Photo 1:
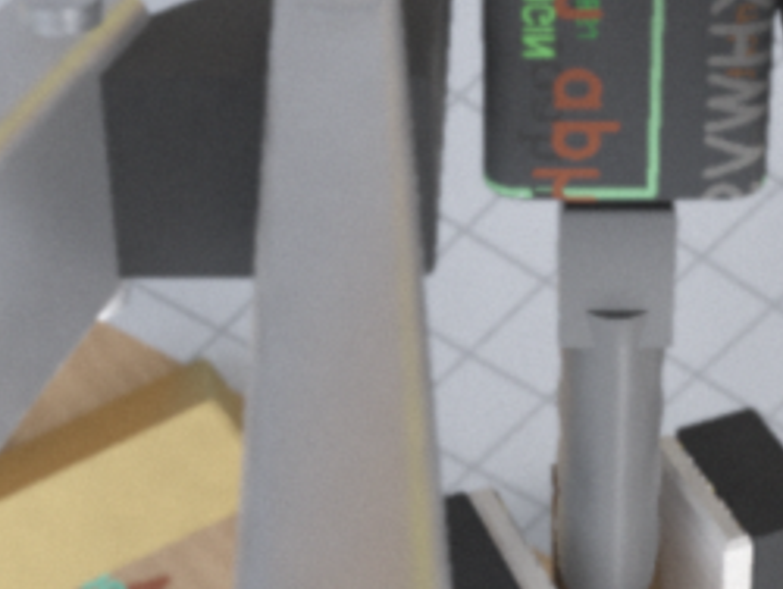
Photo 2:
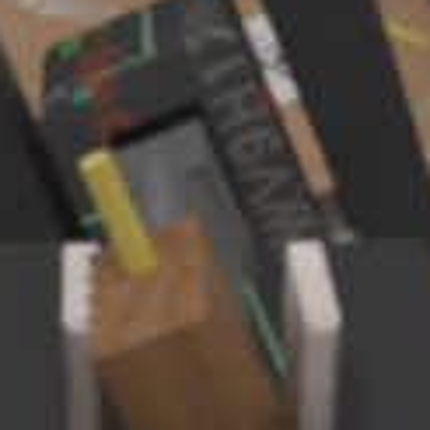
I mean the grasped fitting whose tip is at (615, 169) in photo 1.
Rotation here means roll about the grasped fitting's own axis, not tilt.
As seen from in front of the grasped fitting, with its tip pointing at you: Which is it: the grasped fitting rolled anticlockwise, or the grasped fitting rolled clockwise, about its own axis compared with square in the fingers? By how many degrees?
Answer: 23° clockwise
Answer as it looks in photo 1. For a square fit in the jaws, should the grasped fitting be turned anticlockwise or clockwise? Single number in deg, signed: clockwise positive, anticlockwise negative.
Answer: -23
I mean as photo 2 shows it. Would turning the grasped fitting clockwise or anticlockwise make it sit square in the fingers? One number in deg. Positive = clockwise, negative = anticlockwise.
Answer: +23
